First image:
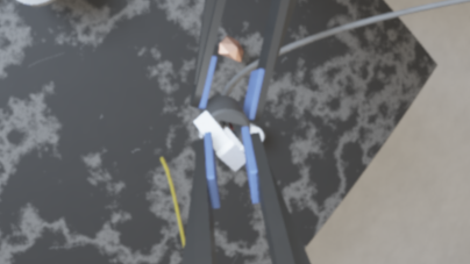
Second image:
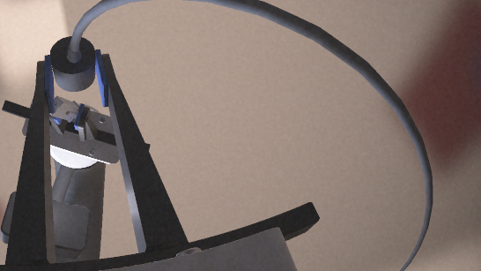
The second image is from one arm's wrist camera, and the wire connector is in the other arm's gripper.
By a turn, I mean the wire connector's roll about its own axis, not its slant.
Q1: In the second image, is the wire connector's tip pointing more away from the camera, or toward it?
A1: Toward
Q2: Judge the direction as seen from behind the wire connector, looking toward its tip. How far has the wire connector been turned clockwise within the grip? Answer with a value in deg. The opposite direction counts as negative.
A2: -26
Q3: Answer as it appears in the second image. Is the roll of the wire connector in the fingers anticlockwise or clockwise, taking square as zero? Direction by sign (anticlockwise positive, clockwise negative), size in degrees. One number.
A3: -26
